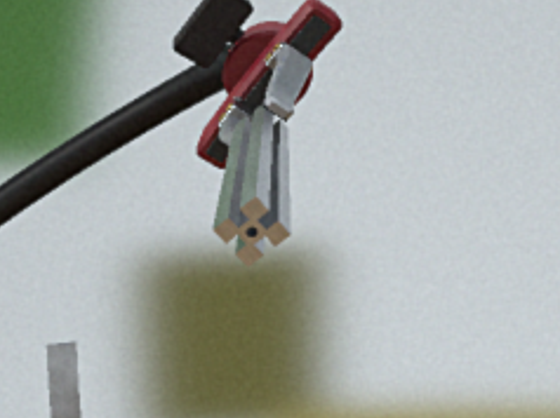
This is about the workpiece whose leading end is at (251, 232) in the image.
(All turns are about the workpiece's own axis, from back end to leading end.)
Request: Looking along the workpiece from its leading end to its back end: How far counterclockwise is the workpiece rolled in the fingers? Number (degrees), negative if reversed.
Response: -16
